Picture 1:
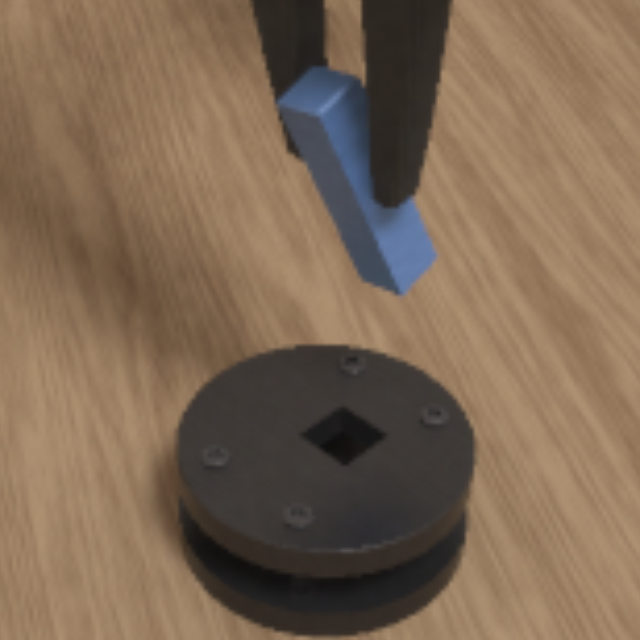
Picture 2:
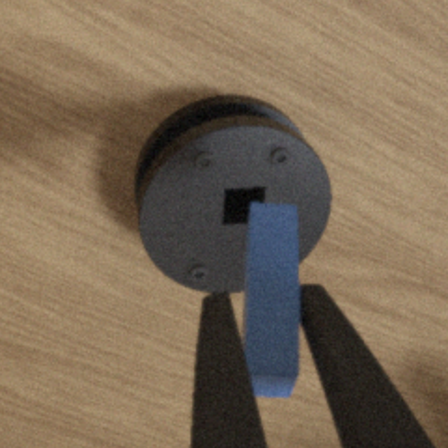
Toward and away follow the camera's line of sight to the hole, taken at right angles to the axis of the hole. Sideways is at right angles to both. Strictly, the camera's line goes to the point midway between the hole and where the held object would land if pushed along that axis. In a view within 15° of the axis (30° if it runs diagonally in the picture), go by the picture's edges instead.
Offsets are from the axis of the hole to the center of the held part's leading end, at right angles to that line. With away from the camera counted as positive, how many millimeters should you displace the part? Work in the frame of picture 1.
-13 mm

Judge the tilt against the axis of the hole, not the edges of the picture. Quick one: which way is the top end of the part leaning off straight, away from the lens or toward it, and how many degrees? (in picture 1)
Toward the lens, 6.6°

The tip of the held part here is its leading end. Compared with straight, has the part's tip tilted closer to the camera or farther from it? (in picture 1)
Farther from the camera.

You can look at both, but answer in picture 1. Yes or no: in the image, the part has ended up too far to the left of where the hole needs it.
No

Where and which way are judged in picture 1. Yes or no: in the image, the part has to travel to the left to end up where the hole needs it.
Yes

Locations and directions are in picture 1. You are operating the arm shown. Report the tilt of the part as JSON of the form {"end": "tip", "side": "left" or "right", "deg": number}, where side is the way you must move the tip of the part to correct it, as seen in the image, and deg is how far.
{"end": "tip", "side": "left", "deg": 21.0}

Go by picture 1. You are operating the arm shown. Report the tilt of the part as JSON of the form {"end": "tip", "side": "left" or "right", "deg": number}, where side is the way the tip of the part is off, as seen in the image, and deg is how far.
{"end": "tip", "side": "right", "deg": 21.0}

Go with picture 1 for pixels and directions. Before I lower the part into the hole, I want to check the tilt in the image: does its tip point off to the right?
Yes
